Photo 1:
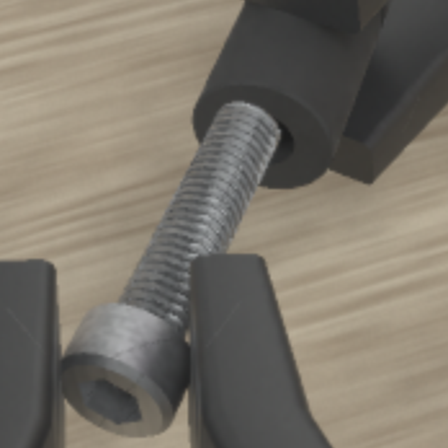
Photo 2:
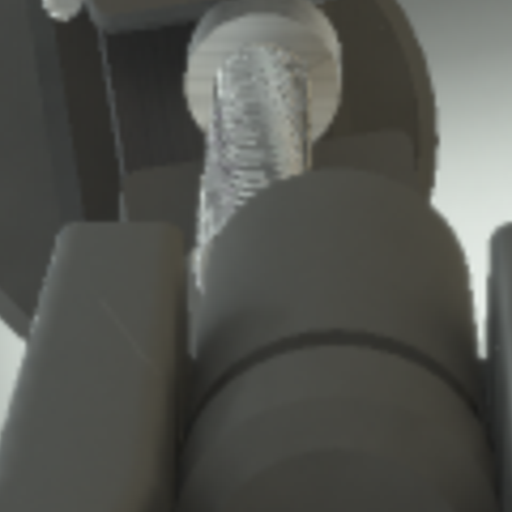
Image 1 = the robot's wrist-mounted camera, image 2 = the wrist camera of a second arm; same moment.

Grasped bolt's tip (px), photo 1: (248, 126)
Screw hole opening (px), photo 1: (260, 138)
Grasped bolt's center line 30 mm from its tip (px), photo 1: (149, 324)
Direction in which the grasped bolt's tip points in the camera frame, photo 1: [0.39, -0.66, 0.64]
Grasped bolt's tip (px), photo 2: (252, 271)
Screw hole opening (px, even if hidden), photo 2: (337, 290)
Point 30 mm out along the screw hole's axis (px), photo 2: (337, 127)
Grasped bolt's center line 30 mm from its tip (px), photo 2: (262, 100)
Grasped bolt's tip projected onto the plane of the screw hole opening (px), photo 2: (249, 296)
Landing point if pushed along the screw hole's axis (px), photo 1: (258, 102)
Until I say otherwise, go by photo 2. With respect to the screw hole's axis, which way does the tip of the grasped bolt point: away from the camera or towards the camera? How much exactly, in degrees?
Away, 2°
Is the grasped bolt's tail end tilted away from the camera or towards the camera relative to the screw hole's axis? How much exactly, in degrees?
Towards, 2°
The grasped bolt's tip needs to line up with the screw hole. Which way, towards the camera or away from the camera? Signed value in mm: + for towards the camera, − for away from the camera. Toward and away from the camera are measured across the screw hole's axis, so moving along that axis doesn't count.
+0.7
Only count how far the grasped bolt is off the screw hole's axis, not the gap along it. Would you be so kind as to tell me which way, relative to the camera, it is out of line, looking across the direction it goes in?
Away from the camera
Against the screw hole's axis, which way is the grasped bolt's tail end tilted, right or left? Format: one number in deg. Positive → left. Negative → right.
0
